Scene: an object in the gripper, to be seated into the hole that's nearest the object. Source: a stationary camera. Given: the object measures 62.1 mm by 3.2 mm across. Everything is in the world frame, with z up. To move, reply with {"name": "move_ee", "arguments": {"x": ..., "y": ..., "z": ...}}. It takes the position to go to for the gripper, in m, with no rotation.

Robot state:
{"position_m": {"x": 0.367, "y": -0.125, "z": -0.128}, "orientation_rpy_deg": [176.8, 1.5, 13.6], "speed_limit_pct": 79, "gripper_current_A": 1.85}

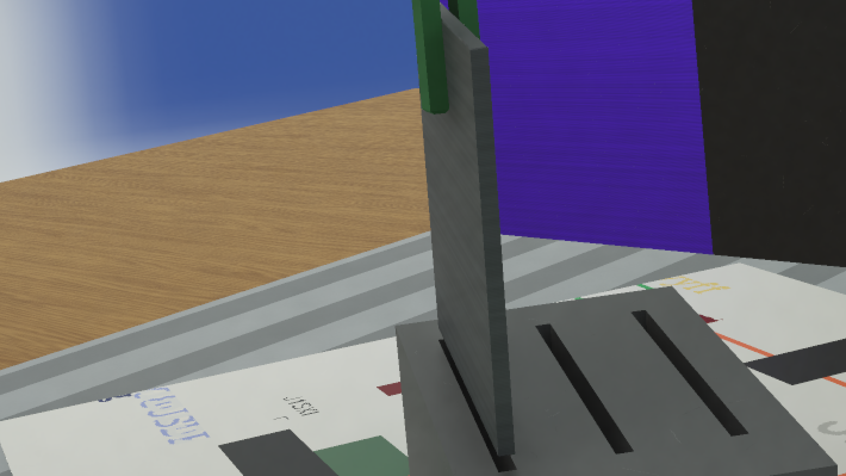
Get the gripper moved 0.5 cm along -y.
{"name": "move_ee", "arguments": {"x": 0.367, "y": -0.130, "z": -0.128}}
